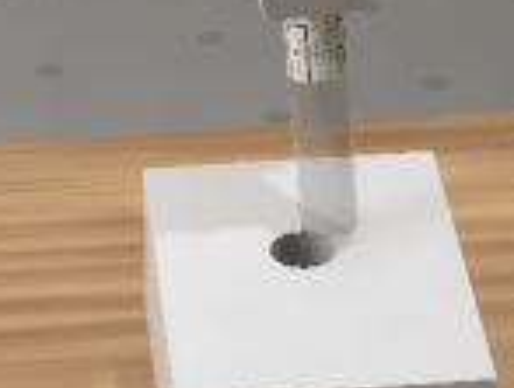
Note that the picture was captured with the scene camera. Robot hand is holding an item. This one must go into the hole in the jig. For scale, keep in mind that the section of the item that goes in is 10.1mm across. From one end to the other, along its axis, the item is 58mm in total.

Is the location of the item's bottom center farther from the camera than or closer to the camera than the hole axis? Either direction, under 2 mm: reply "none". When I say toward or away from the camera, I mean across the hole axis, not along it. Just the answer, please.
farther
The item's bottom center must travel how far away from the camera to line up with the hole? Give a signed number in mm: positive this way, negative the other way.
-3.0
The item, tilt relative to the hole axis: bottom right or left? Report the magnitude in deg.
5° right
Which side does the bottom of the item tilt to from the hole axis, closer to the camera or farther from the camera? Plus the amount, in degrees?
11° closer
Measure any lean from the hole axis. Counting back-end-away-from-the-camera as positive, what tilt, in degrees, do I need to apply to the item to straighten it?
-11 degrees
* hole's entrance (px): (303, 249)
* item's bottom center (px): (329, 227)
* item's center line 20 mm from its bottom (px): (321, 119)
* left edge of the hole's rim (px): (269, 249)
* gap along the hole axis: 2.7 mm
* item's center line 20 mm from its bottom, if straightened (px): (330, 128)
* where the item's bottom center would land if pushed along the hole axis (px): (329, 240)
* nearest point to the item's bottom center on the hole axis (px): (303, 236)
